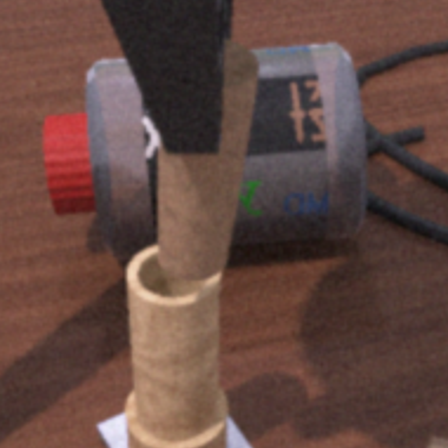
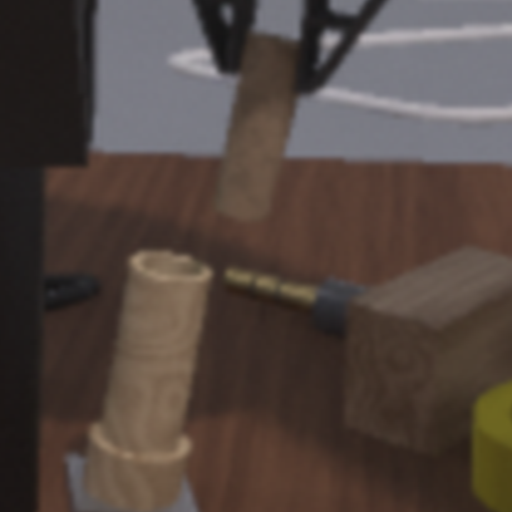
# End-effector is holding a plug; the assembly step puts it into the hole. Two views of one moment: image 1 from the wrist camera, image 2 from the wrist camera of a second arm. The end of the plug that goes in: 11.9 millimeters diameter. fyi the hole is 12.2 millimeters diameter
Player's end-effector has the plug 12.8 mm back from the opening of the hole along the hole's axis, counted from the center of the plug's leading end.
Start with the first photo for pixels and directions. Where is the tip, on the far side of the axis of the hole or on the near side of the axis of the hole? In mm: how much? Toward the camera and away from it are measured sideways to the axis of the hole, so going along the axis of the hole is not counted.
Near side, 10.7 mm

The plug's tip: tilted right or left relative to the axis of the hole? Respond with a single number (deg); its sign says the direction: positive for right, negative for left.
-4

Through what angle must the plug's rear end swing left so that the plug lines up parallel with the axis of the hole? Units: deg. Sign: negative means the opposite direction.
4
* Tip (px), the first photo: (192, 257)
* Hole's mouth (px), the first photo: (173, 272)
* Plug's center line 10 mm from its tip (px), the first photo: (197, 206)
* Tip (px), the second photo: (239, 213)
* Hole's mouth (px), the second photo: (170, 267)
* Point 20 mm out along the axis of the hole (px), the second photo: (188, 167)
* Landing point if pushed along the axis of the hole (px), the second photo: (228, 277)
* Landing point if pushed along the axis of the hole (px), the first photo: (192, 317)
